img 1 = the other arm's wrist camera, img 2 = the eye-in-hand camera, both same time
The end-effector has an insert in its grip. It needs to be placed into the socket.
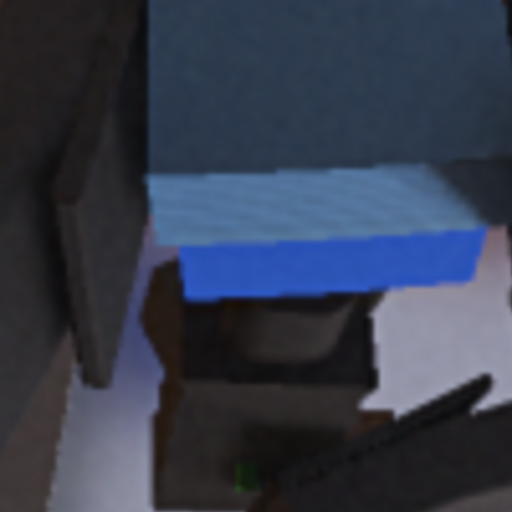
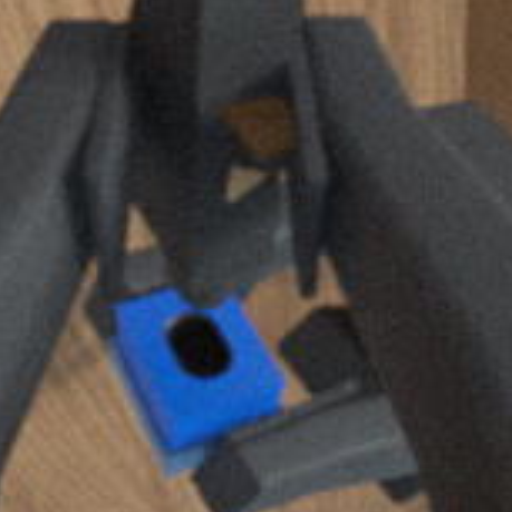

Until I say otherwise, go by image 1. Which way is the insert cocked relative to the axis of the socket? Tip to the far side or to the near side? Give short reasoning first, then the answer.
Tip at [297, 280]
50 mm back along its center line: [233, 452]
If it were straight, that would be at [292, 433]
The difference has a component of 24.3 px to the near side
At about 6.59 px/mm, that's 24.3 / 6.59 = 3.7 mm
Its back end leans asin(3.7 / 50) = 4° that way, so its tip points to the far side
=> Far side
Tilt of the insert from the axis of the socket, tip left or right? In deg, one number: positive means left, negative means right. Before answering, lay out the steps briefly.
Tip at [297, 280]
50 mm back along its center line: [233, 452]
If it were straight, that would be at [292, 433]
The difference has a component of 57.5 px left
At about 7.28 px/mm, that's 57.5 / 7.28 = 7.9 mm
Its back end leans asin(7.9 / 50) = 9° that way, so its tip points right
=> -9
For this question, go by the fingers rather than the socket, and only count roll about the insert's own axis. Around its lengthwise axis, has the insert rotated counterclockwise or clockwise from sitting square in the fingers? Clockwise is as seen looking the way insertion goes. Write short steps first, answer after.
Across its tip, its midline runs from [239, 277] to [355, 283]
Square in the fingers, that would run from [246, 300] to [346, 260]
So it's rolled about 27° counterclockwise
=> Counterclockwise
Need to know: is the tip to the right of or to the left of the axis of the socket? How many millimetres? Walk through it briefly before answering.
Tip at [297, 280], socket at [320, 193]
Gap along the axis ≈ 18.7 mm
Pushed straight in, it lands at [301, 192]
Its miss has a component of 19.3 px left
Scale that way ≈ 10.8 px/mm
Offset = 19.3 / 10.8 = 1.8 mm
=> Left, 1.8 mm
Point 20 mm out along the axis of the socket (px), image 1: [314, 286]
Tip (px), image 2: [197, 282]
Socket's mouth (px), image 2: [198, 344]
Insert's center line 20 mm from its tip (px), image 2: [201, 190]
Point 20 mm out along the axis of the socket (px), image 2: [204, 286]
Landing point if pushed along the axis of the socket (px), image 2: [193, 337]
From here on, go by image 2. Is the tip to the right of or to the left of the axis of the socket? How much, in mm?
Left, 1.0 mm
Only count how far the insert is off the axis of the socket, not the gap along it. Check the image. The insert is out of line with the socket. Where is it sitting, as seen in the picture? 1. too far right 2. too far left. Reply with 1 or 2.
2
